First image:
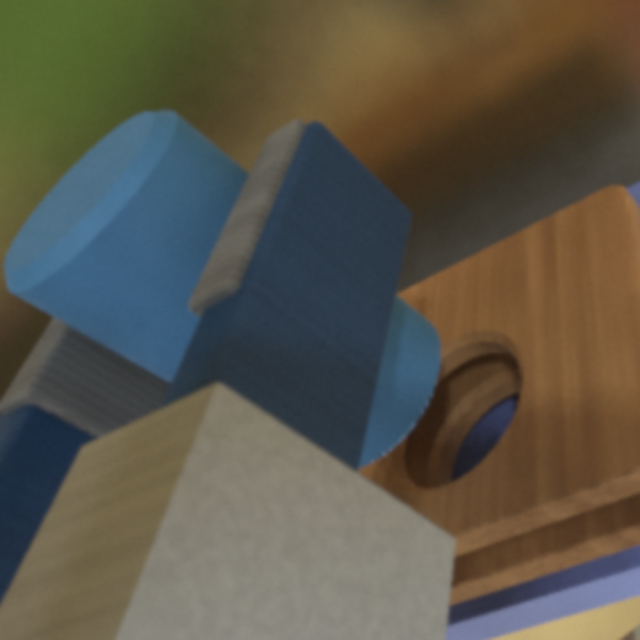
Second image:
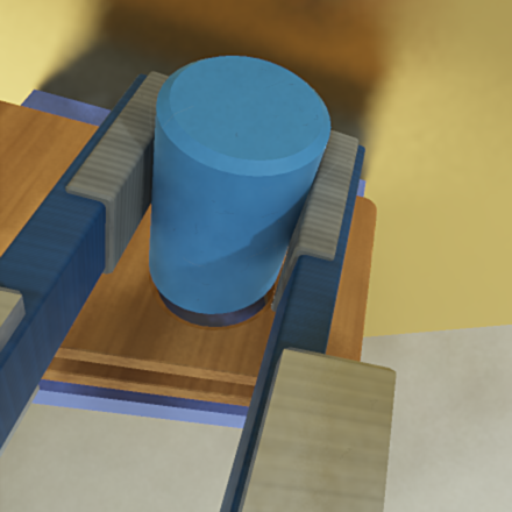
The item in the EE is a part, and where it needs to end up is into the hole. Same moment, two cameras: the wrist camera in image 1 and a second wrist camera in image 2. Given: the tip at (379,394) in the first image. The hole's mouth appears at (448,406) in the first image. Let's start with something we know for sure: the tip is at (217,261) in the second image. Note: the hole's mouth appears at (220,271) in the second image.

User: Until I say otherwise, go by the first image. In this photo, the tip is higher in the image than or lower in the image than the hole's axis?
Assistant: Lower
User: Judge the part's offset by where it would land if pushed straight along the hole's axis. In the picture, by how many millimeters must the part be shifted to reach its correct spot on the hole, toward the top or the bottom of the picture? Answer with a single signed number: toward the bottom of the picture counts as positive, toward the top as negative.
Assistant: -6.1 mm
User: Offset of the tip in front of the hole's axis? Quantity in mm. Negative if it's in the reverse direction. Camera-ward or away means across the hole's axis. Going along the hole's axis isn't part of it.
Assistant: +5.3
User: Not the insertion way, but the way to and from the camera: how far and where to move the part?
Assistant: 5.3 mm farther from the camera
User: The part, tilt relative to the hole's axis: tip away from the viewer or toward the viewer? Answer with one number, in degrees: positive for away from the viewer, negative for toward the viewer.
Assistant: +1
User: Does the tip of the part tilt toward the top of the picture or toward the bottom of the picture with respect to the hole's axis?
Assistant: Up
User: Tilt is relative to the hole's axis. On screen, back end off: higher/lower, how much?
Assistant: Lower, 2°
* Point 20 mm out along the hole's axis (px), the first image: (382,354)
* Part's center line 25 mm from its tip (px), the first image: (274,322)
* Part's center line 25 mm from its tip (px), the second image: (229,207)
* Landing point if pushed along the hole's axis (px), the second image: (209,294)
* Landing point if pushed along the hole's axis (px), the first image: (442,441)
